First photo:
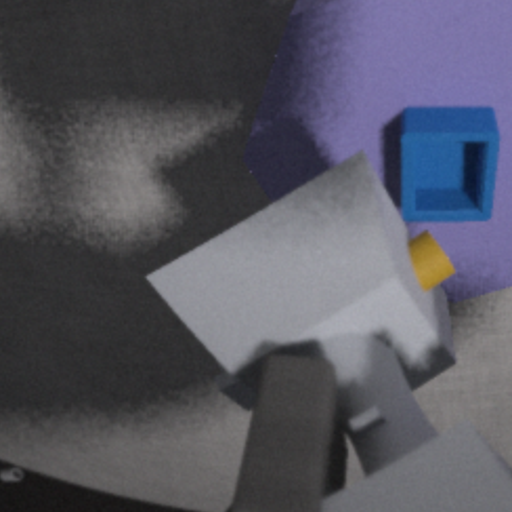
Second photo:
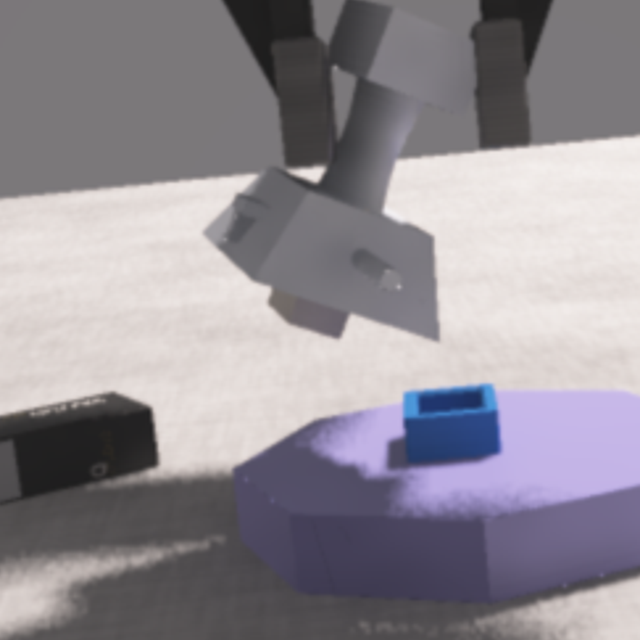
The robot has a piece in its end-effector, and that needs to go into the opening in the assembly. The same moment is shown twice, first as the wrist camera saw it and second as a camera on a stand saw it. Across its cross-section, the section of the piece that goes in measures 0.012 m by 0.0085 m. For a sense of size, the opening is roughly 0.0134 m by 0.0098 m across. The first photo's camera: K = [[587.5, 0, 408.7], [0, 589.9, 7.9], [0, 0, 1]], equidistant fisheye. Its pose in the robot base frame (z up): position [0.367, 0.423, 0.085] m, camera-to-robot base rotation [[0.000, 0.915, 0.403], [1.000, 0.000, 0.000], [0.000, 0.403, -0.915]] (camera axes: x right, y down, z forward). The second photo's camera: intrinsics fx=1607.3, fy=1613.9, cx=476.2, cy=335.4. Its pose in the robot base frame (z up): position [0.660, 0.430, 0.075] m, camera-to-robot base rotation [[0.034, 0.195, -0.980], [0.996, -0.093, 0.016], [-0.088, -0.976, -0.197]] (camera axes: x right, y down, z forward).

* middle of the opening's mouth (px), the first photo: [449, 180]
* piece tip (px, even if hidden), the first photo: [300, 264]
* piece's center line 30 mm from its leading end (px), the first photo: [398, 445]
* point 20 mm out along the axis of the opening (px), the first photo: [457, 283]
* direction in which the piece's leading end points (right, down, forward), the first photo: [-0.45, -0.31, 0.84]
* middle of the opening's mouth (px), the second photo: [449, 400]
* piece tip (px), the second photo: [302, 322]
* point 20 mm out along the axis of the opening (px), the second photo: [437, 269]
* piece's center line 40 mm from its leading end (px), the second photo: [400, 64]
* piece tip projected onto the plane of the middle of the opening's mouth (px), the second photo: [313, 418]
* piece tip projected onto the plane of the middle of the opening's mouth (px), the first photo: [314, 194]
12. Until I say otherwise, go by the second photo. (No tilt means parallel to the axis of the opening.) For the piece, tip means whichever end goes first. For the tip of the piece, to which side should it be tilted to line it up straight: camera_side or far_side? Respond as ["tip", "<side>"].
["tip", "far_side"]
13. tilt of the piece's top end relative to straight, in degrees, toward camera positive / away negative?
-2°
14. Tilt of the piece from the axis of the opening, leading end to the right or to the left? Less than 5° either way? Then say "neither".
left
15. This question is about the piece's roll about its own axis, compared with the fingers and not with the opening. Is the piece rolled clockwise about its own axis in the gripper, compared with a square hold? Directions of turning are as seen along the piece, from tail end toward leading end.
no
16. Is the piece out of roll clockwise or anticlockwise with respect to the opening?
anticlockwise
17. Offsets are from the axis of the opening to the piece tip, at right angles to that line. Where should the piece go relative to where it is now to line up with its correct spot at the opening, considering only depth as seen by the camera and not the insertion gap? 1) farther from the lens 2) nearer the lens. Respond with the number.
1
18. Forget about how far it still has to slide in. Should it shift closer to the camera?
No
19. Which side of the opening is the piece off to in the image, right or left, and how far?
Left, 20 mm
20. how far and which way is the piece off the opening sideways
20 mm left
